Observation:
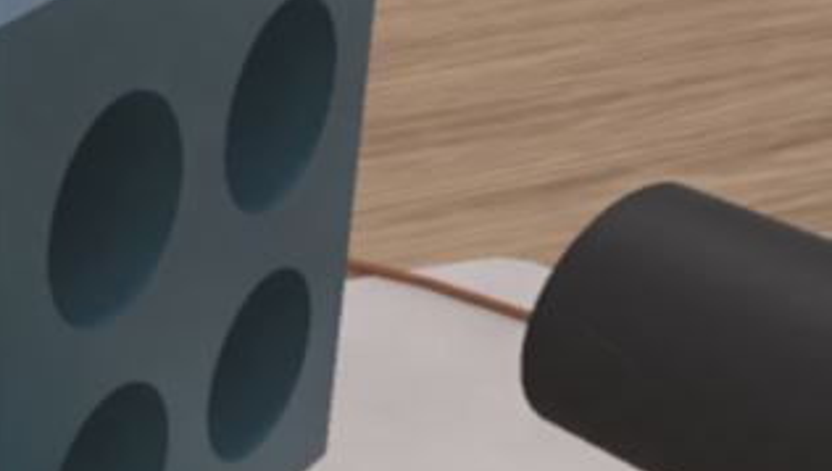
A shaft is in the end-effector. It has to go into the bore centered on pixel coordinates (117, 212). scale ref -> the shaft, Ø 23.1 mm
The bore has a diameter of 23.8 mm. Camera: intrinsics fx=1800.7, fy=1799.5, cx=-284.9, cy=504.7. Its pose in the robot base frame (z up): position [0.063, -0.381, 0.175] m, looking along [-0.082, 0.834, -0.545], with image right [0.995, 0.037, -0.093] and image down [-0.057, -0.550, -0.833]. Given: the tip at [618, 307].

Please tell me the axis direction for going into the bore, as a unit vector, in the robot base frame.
[-0.75, 0.66, 0.00]

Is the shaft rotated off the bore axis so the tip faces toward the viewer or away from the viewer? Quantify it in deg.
Away, 17 degrees

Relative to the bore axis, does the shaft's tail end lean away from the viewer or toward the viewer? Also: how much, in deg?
Toward, 17 degrees

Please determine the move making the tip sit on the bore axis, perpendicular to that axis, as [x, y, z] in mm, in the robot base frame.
[-9.0, -10.4, 4.3]

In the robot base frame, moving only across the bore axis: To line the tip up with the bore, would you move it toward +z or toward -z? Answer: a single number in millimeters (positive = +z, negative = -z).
4.3

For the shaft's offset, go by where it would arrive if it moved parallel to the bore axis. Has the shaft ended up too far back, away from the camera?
Yes

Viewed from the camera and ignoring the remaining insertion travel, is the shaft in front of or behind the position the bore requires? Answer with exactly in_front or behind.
behind

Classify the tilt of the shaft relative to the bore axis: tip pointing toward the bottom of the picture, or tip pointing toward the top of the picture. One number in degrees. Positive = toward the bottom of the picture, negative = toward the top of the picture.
-10

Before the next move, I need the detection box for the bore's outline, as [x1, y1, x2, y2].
[47, 89, 183, 331]

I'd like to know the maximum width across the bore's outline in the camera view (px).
250 px

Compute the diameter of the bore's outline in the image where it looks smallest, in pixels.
119 px

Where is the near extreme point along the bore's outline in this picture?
[56, 198]

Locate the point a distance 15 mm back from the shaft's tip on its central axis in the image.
[770, 376]

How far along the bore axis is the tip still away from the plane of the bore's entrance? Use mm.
42.6 mm

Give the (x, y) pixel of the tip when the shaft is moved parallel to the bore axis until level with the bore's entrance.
[190, 203]

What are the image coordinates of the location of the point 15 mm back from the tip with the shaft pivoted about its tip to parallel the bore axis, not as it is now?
[803, 352]
